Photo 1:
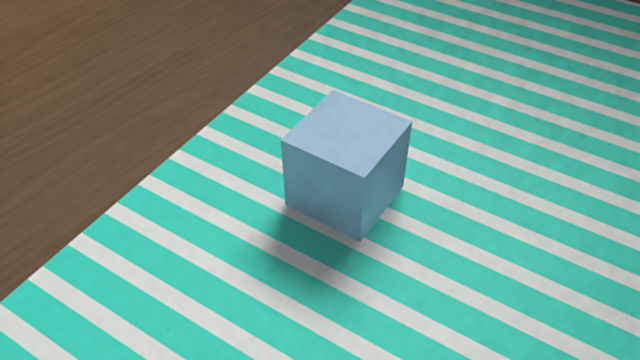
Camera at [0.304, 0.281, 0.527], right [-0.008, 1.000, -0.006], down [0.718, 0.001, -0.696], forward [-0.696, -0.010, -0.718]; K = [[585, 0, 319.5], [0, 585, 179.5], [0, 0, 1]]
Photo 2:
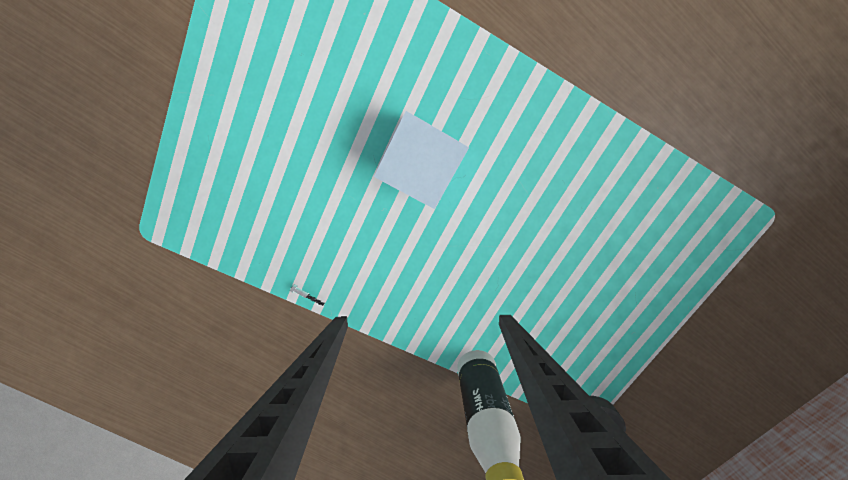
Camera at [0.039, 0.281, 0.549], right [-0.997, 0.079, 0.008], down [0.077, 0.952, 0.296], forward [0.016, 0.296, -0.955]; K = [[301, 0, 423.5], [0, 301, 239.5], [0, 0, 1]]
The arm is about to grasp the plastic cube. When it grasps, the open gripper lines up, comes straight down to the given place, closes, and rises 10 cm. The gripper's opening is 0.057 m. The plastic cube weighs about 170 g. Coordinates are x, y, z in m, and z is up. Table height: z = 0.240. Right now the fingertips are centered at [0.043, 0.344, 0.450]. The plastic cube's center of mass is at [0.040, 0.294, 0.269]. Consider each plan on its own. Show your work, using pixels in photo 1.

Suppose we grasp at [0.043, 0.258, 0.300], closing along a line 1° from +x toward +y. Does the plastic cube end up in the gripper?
Open fingertips: [288, 99] and [285, 163]
Their height above the table: 0.060 m
Way in: clear.
Between the pads: nothing. They close 0.003 m short of it.
Answer: No.

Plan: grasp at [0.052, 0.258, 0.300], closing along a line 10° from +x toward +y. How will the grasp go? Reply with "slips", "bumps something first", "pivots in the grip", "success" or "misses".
Open fingertips: [280, 109] and [292, 174]
Their height above the table: 0.060 m
Way in: clear.
Between the pads: nothing. They close 0.003 m short of it.
Answer: misses
